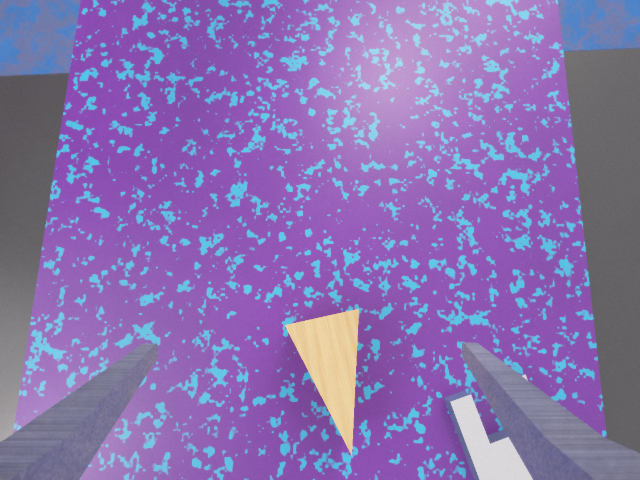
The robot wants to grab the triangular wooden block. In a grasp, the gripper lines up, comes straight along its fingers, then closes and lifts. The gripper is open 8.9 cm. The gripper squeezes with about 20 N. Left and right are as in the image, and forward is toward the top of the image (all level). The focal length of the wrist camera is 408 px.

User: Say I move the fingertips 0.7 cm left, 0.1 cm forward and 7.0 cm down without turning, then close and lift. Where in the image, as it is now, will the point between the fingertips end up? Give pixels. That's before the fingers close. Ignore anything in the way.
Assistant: (299, 337)

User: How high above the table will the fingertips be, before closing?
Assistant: 2.4 cm

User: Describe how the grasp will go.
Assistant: It's held firmly, and lifts cleanly.

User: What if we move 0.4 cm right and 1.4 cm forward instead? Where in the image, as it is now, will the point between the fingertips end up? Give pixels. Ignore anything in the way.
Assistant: (324, 298)

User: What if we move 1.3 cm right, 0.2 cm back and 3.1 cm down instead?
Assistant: (346, 349)
